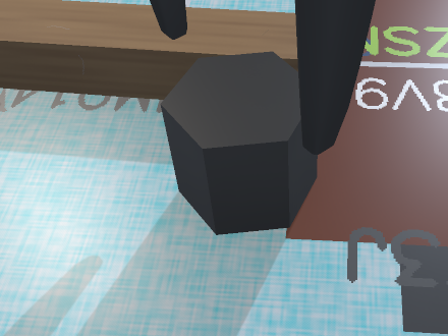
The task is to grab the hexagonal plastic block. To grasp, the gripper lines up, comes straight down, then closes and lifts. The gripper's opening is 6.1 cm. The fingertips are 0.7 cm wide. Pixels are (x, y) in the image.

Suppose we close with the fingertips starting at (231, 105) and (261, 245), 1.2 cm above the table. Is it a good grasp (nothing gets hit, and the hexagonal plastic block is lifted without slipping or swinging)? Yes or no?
Yes
